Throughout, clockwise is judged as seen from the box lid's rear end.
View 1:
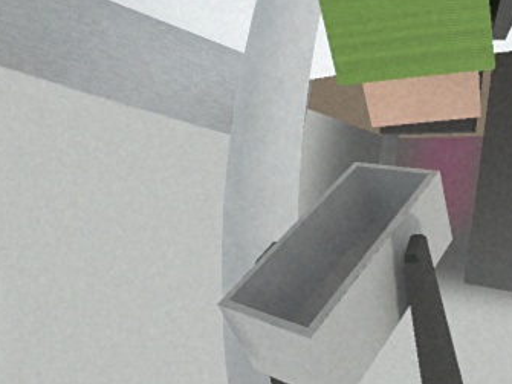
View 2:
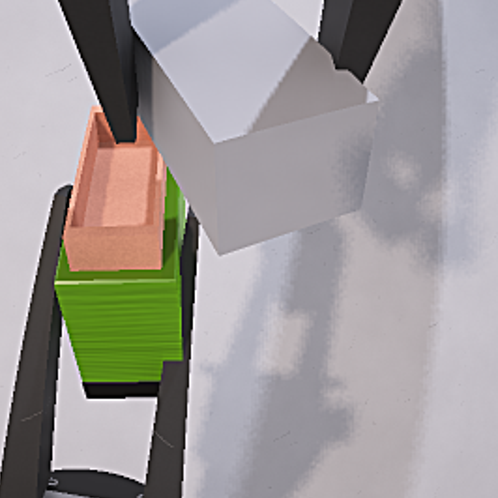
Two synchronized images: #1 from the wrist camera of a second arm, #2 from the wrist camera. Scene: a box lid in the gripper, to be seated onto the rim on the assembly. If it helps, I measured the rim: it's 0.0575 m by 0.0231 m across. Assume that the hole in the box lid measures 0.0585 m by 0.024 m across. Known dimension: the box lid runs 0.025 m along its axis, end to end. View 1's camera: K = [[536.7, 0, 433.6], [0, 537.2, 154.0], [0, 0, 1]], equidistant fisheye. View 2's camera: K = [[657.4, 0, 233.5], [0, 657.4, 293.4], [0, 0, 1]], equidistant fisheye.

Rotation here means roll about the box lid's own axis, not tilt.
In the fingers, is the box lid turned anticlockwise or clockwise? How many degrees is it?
Anticlockwise, 21.6 deg
